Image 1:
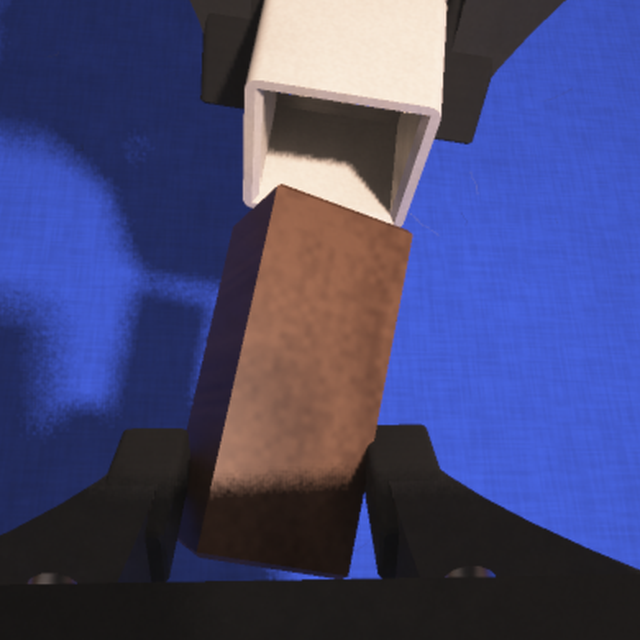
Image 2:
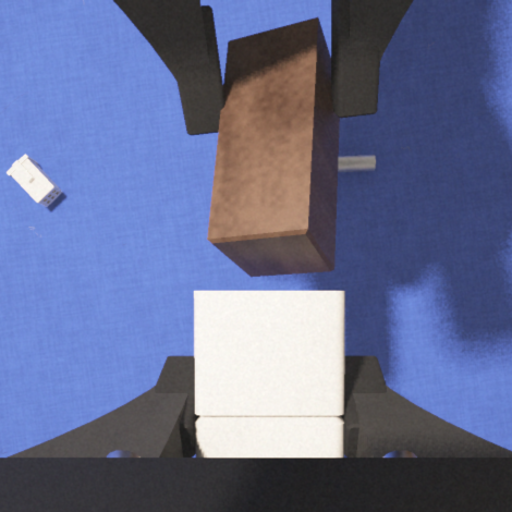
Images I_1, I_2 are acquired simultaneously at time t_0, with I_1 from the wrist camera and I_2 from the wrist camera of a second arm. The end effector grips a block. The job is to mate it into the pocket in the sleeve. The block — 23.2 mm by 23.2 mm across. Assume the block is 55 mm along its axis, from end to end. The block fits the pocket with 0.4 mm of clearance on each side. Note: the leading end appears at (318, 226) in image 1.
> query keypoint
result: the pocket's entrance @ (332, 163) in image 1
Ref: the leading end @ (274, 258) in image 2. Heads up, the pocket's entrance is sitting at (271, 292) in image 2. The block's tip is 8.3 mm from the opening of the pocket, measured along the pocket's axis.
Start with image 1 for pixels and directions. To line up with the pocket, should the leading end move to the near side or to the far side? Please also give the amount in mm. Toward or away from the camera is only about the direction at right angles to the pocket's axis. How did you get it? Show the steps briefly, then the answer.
Image 1: leading end at (318, 226), pocket at (332, 163)
Image 2: leading end at (274, 258), pocket at (271, 292)
Let g be the gap along the axis, d the offset away from image 1's camera, and s the offset to the right in image 1
s ≈ -0.8 mm
In image 1 it looks 10.2 mm out along the axis: 0.74 g + 0.67 d = 10.2
In image 2 it looks 8.1 mm out along the axis: 1.0 g - 0.03 d = 8.1
Solving: g = 8.3 mm, d = 6.1 mm
Answer: near side, 6.1 mm
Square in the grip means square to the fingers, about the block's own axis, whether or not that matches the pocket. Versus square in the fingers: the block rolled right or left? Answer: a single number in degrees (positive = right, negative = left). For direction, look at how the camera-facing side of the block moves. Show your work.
Across its leading end, its midline runs from (258, 205) to (374, 246)
Square in the fingers, that would run from (255, 213) to (382, 238)
So it's rolled about 22° right
Answer: 22
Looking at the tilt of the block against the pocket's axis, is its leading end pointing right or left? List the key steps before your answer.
Leading end at (318, 226)
50 mm back along its center line: (255, 524)
If it were straight, that would be at (277, 521)
The difference has a component of 22.4 px left
At about 6.79 px/mm, that's 22.4 / 6.79 = 3.3 mm
Its tail end leans asin(3.3 / 50) = 4° that way, so its leading end points right
Answer: right
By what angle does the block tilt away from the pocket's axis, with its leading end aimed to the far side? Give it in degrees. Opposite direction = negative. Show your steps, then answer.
If it were straight, the block would be seen about 53° from end-on
It's seen about 69° from end-on
Its tail end leans 69 - 53 = 16° to the far side, so its leading end points to the near side
Answer: -16
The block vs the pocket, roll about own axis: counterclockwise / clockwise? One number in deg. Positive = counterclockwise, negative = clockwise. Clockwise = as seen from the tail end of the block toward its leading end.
-20
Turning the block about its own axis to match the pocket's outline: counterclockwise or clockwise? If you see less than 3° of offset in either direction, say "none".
counterclockwise
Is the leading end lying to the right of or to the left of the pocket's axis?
left
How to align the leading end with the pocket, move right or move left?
right
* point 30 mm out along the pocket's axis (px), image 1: (310, 321)
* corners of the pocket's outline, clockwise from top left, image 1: (262, 95), (421, 120), (389, 219), (257, 199)
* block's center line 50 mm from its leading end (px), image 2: (286, 79)
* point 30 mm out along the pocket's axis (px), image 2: (271, 155)
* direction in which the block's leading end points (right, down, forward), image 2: [-0.06, 0.97, -0.24]
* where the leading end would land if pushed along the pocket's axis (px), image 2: (274, 293)
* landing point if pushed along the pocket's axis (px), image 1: (324, 187)
